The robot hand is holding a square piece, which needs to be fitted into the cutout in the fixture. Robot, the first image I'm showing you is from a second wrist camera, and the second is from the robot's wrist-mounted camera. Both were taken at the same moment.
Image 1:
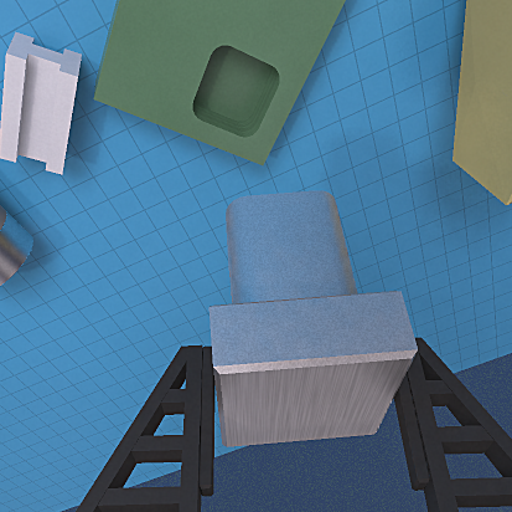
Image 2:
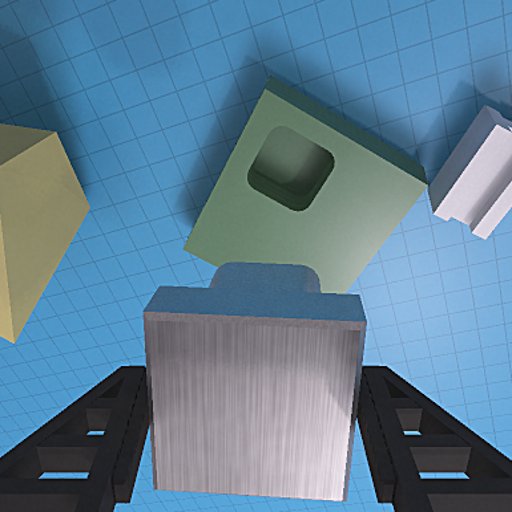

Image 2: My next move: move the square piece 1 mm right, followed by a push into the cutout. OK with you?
No. That move goes the wrong way. Swing the square piece's tail end 14° away from the camera, pivoting on its tip. Turn it 28° clockwise, as seen from its tail end. Move the square piece 1 mm left. Then push it straight in.
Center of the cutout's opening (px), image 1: (235, 93)
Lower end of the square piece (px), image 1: (279, 234)
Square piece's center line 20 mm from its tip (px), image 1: (290, 304)
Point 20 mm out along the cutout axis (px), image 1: (244, 118)
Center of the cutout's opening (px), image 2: (290, 170)
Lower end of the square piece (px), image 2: (265, 313)
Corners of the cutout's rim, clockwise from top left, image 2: (275, 120), (340, 157), (302, 216), (241, 182)
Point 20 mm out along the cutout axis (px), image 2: (284, 194)
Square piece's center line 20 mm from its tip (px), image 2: (260, 351)
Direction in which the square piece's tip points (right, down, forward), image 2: [0.07, -0.42, 0.91]
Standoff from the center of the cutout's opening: 85 mm
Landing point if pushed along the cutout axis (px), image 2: (293, 171)
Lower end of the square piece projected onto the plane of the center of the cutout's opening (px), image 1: (232, 92)
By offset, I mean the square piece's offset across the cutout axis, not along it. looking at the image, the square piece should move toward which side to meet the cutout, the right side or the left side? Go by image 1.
the right side
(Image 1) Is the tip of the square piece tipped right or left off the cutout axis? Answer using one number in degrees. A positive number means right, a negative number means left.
+7
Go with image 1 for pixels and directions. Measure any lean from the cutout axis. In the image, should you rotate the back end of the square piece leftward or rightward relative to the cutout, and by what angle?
Rightward, 7°
